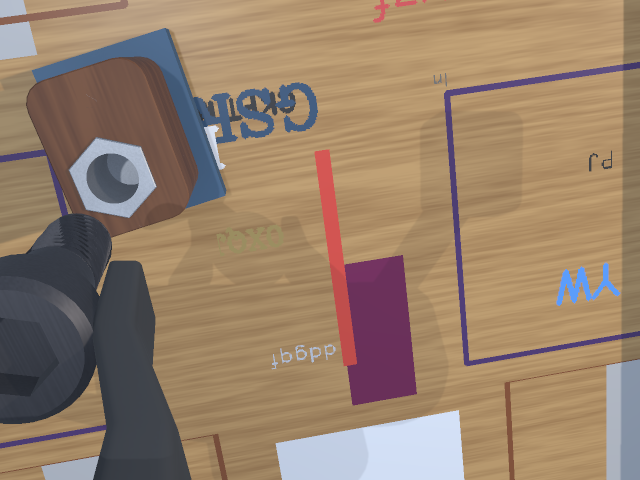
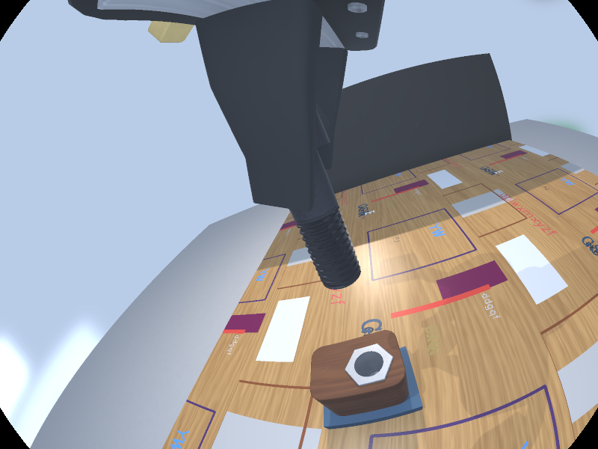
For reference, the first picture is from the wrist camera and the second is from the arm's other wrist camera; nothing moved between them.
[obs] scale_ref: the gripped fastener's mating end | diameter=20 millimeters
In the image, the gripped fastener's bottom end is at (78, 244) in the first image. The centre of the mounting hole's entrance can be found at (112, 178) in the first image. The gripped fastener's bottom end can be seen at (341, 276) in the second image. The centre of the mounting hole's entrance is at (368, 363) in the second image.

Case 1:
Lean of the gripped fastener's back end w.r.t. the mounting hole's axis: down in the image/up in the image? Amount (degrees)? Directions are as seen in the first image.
0°

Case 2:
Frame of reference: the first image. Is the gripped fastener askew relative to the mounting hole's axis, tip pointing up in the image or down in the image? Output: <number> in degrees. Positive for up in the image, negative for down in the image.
0

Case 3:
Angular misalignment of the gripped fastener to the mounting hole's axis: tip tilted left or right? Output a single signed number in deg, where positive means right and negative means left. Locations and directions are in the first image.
-4

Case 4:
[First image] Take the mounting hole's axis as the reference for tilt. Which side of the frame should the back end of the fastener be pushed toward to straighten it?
Left

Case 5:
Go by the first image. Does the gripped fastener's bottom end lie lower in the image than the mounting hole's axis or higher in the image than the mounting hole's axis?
Lower

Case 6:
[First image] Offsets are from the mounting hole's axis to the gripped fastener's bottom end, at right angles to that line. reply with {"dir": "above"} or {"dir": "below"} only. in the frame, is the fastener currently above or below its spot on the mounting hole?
{"dir": "below"}

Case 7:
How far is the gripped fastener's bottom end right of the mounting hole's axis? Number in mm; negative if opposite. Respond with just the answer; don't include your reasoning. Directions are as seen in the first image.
+6.2
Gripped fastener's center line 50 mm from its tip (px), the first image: (39, 307)
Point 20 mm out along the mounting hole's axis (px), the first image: (102, 188)
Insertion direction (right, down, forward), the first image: [-0.11, -0.28, 0.95]
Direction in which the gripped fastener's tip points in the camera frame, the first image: [-0.18, -0.28, 0.94]
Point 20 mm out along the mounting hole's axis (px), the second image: (362, 351)
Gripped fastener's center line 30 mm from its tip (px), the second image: (320, 221)
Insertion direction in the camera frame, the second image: [0.41, 0.84, 0.36]
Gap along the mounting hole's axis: 83.6 mm
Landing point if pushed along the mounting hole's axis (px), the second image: (375, 356)
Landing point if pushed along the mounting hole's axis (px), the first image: (128, 187)

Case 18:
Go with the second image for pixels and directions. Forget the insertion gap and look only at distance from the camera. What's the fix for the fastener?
Move it toward the camera.

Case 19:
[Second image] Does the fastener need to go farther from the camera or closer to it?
Closer to the camera, by 3.6 mm.
